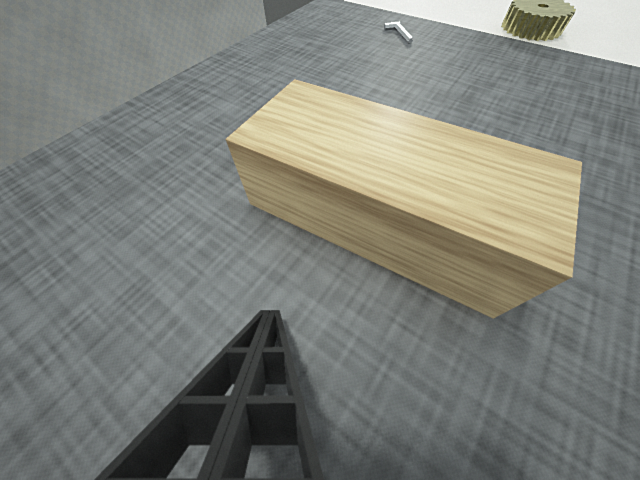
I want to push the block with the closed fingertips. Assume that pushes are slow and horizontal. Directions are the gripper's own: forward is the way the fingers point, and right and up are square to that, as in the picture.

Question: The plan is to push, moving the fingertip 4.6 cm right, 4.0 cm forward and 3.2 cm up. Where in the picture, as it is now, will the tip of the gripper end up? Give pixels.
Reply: (377, 211)

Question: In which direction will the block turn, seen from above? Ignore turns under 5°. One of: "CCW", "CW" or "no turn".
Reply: no turn
